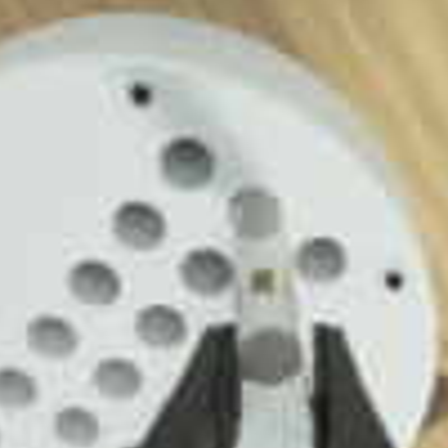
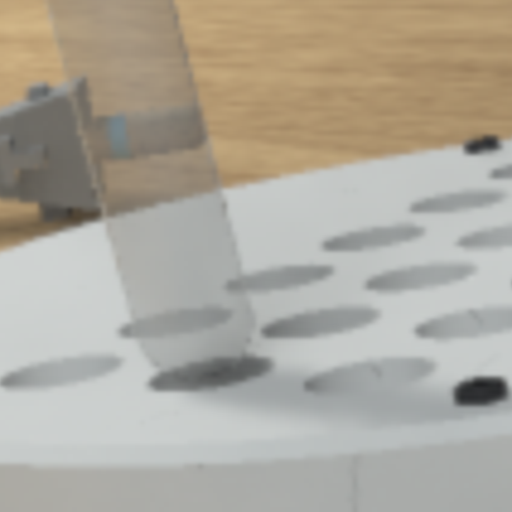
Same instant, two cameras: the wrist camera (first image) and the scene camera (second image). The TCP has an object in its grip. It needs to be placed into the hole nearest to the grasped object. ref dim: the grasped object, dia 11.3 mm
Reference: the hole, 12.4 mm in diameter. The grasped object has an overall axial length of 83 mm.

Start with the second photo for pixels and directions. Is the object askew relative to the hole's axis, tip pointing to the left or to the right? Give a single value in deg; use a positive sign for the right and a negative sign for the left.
4
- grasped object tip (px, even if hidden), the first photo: (256, 206)
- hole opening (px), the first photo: (255, 214)
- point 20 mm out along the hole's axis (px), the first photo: (251, 254)
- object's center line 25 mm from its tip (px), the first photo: (261, 256)
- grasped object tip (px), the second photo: (208, 376)
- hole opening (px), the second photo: (211, 373)
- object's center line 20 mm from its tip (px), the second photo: (154, 172)
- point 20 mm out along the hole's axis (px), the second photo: (174, 168)
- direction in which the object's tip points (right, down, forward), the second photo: [0.21, 0.93, 0.29]
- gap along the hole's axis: 0.2 mm
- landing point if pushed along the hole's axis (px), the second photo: (208, 378)
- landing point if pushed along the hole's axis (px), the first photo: (256, 205)
